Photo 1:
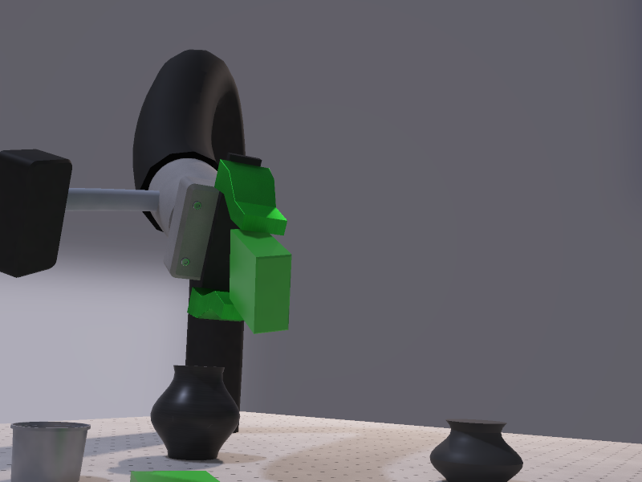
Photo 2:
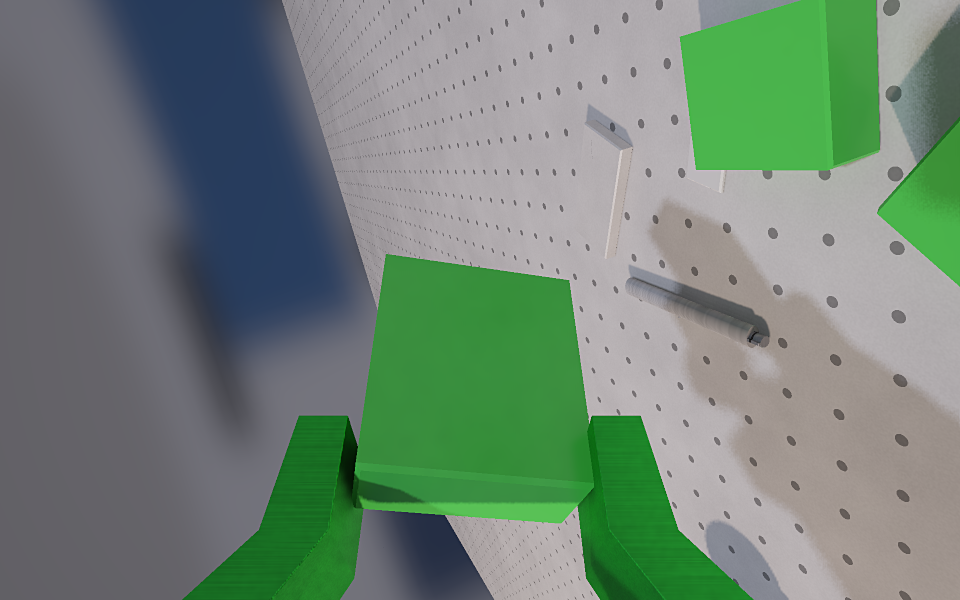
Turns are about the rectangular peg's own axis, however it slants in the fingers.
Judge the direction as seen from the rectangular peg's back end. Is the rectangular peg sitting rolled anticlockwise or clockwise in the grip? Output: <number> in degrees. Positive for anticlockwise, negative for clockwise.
-11.7
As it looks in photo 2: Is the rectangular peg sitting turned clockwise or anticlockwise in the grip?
Clockwise
